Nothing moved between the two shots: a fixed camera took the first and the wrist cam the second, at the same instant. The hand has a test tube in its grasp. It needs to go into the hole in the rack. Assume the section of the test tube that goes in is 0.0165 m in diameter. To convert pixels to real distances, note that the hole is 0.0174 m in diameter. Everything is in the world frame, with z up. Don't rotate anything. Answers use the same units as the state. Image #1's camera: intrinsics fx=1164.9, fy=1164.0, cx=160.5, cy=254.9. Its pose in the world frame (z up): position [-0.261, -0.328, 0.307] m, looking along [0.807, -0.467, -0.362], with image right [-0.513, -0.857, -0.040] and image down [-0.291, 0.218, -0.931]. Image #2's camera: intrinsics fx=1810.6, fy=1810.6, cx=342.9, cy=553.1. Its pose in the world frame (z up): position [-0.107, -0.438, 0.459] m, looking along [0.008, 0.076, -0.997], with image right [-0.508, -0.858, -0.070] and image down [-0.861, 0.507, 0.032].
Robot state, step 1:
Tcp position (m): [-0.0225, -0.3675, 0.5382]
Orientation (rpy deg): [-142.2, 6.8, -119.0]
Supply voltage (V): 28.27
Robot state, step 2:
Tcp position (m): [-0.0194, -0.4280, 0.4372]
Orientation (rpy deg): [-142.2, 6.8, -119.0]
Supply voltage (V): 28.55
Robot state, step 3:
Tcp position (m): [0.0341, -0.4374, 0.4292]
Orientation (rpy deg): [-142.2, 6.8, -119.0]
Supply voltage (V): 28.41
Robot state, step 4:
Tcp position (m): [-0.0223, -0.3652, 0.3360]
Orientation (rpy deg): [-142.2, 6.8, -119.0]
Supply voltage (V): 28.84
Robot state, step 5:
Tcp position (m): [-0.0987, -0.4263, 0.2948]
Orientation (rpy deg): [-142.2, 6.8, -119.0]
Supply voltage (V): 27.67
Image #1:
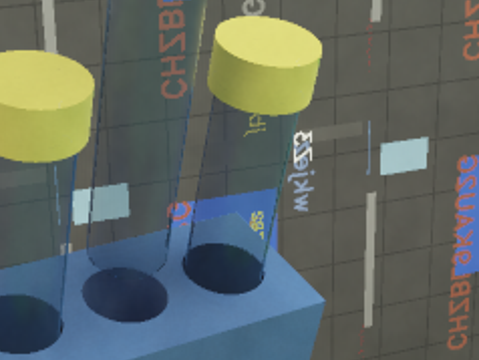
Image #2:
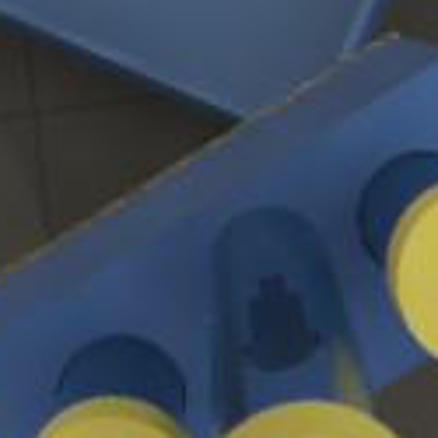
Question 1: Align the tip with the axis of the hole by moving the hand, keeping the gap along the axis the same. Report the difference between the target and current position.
[-0.0053, 0.0027, -0.0018]
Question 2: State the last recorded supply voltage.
27.67 V
